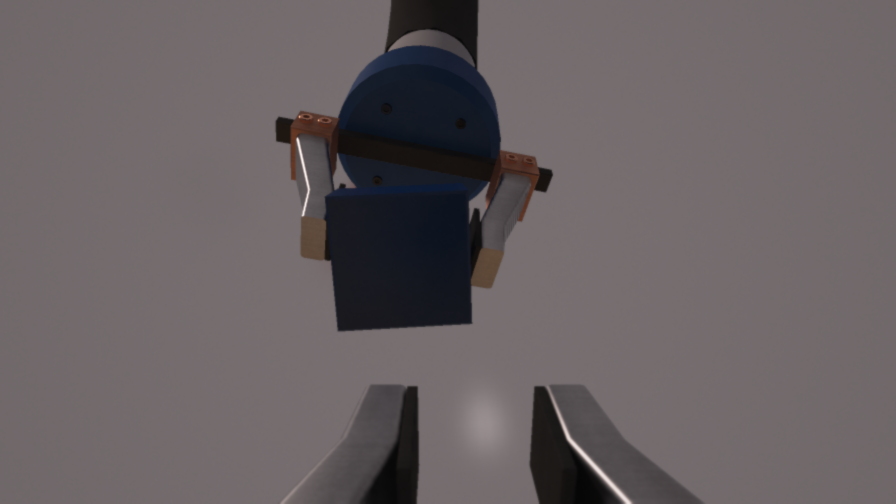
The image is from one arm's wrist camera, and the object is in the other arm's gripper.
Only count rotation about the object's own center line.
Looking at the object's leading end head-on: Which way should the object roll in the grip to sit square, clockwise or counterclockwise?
clockwise
